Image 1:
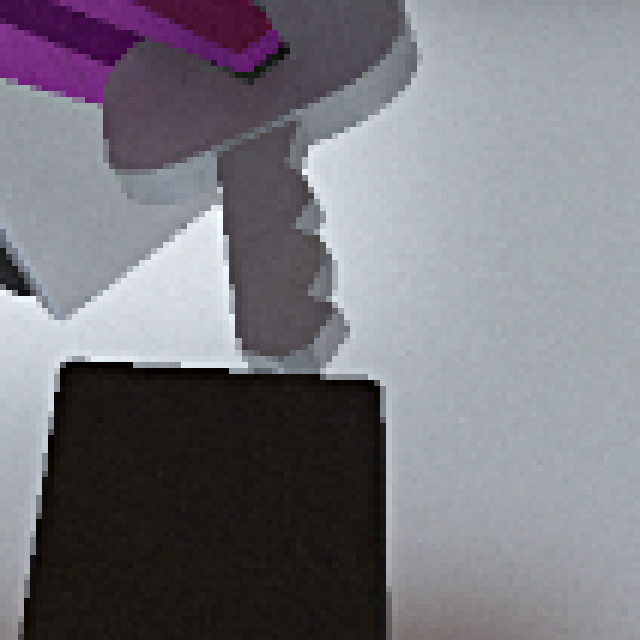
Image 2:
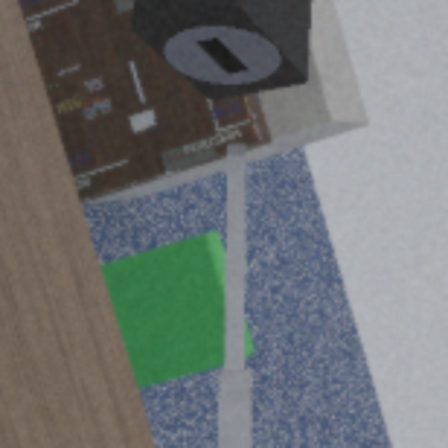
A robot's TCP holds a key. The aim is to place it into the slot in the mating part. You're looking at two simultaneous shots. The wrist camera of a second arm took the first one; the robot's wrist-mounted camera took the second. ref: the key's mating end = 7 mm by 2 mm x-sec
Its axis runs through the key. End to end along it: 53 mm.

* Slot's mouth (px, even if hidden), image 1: [216, 460]
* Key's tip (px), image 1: [300, 365]
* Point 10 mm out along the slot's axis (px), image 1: [223, 353]
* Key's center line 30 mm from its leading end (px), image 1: [265, 141]
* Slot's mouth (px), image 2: [222, 56]
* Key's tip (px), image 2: [236, 148]
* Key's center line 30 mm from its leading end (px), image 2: [233, 398]
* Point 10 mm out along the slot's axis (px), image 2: [216, 137]
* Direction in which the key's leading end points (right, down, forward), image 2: [0.00, -0.91, 0.41]
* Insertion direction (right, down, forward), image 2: [0.06, -0.96, 0.28]
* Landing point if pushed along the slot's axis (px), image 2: [241, 75]
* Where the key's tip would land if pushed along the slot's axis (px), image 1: [298, 464]
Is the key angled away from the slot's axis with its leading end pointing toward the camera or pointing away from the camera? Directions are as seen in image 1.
Toward
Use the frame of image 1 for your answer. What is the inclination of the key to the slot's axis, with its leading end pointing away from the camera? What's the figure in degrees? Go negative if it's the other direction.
-6
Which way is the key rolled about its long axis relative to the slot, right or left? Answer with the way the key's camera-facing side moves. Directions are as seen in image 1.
Left
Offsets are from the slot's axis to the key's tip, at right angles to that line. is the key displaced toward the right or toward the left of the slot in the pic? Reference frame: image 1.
toward the right
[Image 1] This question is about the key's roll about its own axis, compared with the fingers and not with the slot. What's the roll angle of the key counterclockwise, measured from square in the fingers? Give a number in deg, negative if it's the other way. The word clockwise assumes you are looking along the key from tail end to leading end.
0
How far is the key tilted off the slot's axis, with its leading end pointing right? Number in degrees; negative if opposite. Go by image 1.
5
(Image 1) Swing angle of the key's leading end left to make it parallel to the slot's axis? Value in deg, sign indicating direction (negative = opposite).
5
